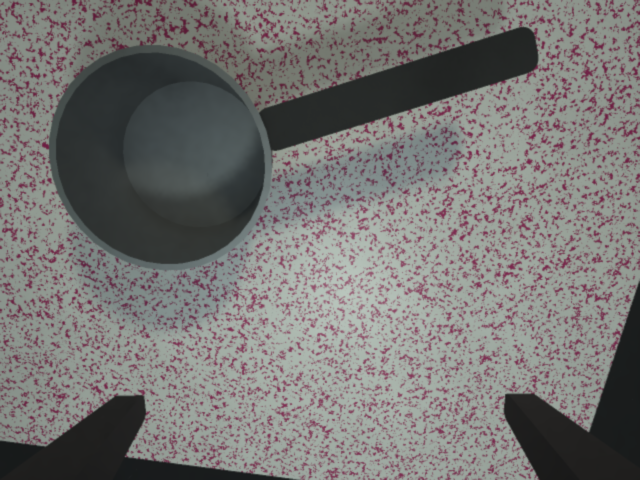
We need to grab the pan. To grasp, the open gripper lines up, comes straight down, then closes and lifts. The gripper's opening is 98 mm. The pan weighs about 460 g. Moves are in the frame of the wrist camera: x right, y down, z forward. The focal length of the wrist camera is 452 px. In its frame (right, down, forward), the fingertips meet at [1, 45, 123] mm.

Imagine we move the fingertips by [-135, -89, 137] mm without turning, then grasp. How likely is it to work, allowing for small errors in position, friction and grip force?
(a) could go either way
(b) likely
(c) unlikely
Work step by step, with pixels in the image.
Open fingertips: [3, 162] and [172, 161]
Their height above the table: 38 mm
Way in: clear.
The fingers overlap it by 30 mm from their tips.
Width at the pads: 6 mm
Once gripped, the pads press on it about 5° from head-on.
Weight: about 460 g
Center of mass: [200, 154], 63 mm horizontally from the middle of where it's gripped
The pads can hold that.
Answer: b

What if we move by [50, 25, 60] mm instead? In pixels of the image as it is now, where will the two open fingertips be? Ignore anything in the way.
[325, 413] and [567, 412]
